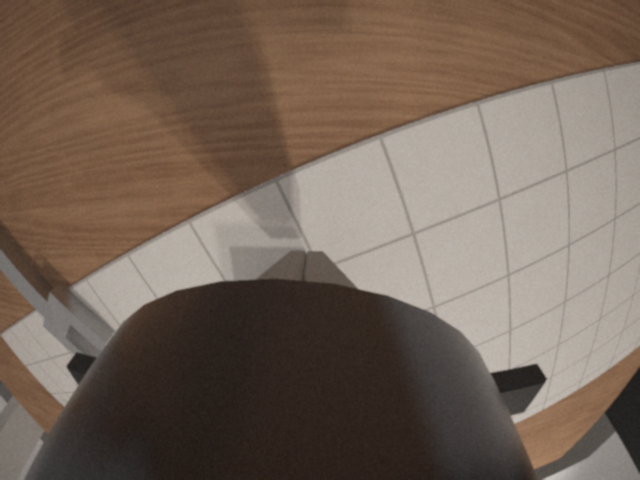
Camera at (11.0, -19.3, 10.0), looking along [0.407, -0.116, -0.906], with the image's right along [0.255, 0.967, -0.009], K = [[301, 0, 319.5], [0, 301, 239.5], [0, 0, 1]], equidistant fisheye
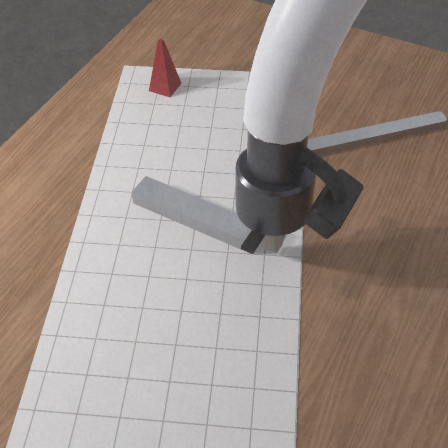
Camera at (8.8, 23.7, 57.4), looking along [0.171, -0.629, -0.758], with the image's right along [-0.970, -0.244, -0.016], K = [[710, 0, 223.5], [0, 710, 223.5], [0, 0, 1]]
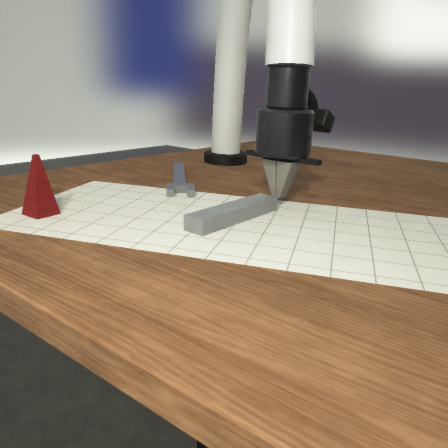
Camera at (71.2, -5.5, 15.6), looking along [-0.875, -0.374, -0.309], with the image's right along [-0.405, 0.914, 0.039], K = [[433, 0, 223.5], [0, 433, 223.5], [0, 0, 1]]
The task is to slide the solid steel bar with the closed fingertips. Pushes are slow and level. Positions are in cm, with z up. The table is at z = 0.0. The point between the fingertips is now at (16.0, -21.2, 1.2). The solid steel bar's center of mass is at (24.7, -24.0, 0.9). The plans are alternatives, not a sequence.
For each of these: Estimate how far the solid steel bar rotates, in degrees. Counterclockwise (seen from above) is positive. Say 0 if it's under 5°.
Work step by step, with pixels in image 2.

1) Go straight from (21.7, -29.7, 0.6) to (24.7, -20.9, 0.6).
Center of mass: (196, 213)
Path: (236, 182) to (188, 237)
Looking along the push, its line passes 1.1 cm left of the center of mass.
Pushing on the left turns it clockwise.
Answer: -33

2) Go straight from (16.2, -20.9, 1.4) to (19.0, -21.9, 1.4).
Center of mass: (196, 213)
Path: (269, 247) to (244, 234)
The line of the push goes through the center of mass.
That leaves almost no lever to turn it.
Answer: 0

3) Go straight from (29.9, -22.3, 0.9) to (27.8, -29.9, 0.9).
Center of mass: (196, 213)
Path: (144, 217) to (184, 171)
Looking along the push, its line passes 4.5 cm left of the center of mass.
Pushing on the left turns it clockwise.
Answer: -45

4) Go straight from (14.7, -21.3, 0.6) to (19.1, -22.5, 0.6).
Center of mass: (196, 213)
Path: (284, 252) to (245, 235)
The line of the push goes through the center of mass.
That leaves almost no lever to turn it.
Answer: 0
